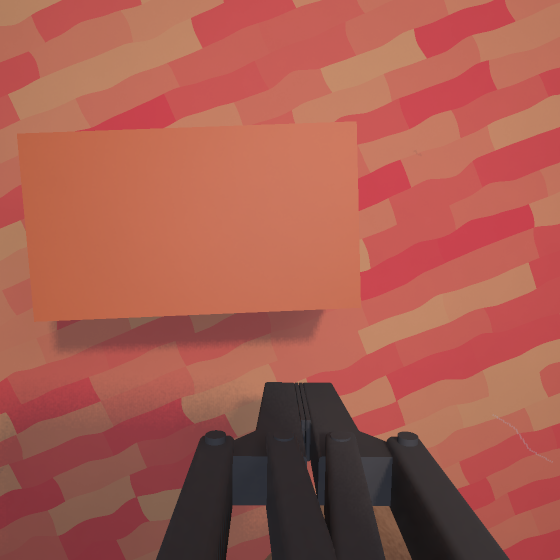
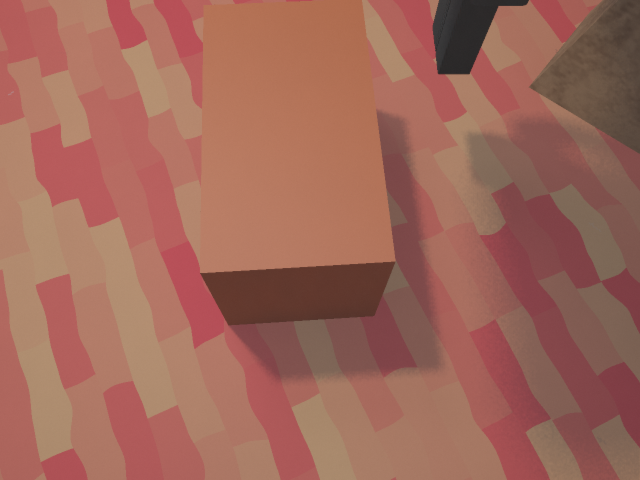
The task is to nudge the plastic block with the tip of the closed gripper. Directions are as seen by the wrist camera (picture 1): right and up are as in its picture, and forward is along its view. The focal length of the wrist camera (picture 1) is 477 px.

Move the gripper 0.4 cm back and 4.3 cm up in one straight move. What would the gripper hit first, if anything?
The plastic block

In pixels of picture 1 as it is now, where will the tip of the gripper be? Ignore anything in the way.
(299, 264)

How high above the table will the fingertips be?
5.4 cm

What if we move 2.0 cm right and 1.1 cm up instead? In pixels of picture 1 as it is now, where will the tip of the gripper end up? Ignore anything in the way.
(360, 366)

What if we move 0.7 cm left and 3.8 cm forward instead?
(276, 374)
